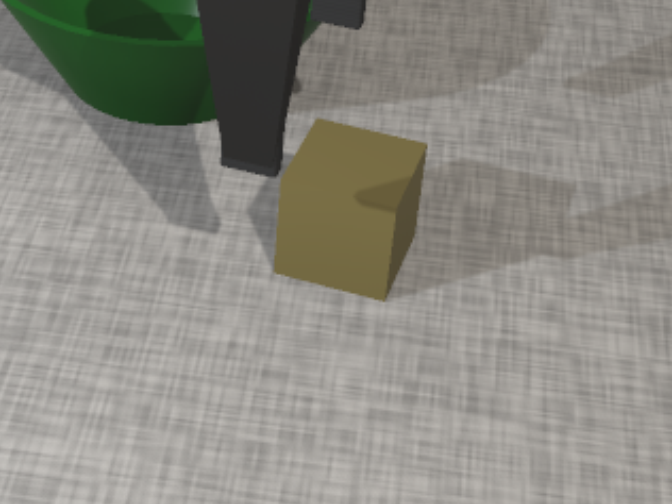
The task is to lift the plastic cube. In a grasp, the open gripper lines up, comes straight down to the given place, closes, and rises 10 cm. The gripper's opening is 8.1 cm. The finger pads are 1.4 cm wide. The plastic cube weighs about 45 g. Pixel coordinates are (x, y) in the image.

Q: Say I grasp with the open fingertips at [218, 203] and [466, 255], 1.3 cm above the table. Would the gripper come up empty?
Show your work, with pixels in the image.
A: Way in: clear.
The fingers overlap it by 2.3 cm from their tips.
Width at the pads: 3.7 cm
Once gripped, the pads press on it head-on.
Weight: about 45 g
Center of mass: [350, 208], 0.5 cm horizontally from the middle of where it's gripped
The pads can hold that.
Answer: No.
